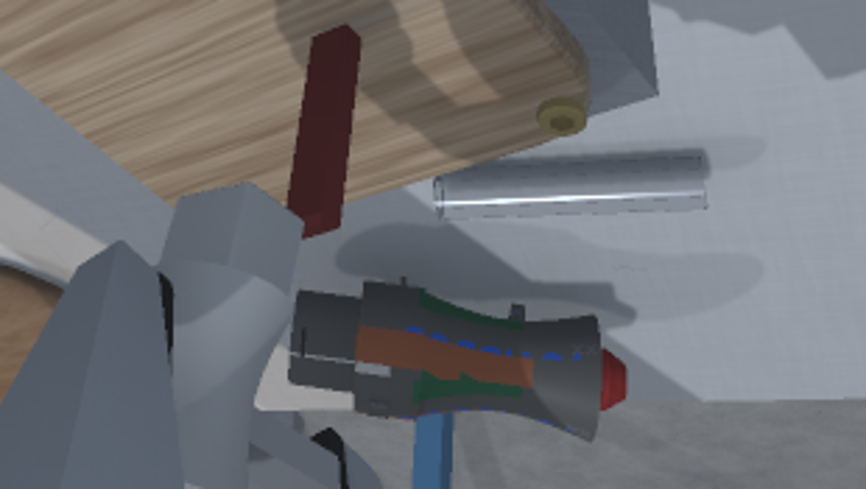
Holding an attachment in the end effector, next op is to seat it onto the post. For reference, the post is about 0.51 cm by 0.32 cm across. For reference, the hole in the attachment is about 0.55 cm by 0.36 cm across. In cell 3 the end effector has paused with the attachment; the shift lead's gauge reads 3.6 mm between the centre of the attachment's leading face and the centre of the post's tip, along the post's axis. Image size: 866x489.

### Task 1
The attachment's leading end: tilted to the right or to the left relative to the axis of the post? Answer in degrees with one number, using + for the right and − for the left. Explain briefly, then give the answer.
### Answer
Leading end at [241, 208]
20 mm back along its center line: [188, 415]
If it were straight, that would be at [203, 407]
The difference has a component of 14.7 px to the left
At about 11.59 px/mm, that's 14.7 / 11.59 = 1.3 mm
Its tail end leans asin(1.3 / 20) = 4° that way, so its leading end points to the right
Answer: +4
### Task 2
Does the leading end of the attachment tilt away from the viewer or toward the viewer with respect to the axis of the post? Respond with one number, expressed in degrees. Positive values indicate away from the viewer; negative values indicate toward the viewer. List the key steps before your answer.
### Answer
If it were straight, the attachment would be seen about 58° from end-on
It's seen about 65° from end-on
Its tail end leans 65 - 58 = 7° away from the viewer, so its leading end points toward the viewer
Answer: -7
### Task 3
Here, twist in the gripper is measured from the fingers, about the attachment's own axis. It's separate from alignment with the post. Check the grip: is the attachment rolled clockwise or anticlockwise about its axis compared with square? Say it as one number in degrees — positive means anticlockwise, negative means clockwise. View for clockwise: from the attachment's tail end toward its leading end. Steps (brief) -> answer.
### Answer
Across its leading end, its midline runs from [212, 187] to [268, 228]
Square in the fingers, that would run from [212, 187] to [269, 228]
So it's rolled about 0°
Answer: 0
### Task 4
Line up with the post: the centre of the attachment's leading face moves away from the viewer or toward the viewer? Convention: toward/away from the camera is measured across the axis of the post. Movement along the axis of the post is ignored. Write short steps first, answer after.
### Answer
Leading end at [241, 208], post at [310, 232]
Gap along the axis ≈ 3.6 mm
Pushed straight on, it lands at [246, 177]
Its miss has a component of 41.7 px toward the viewer
Scale that way ≈ 5.49 px/mm
Offset = 41.7 / 5.49 = 7.6 mm
Answer: away
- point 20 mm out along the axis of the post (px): [285, 421]
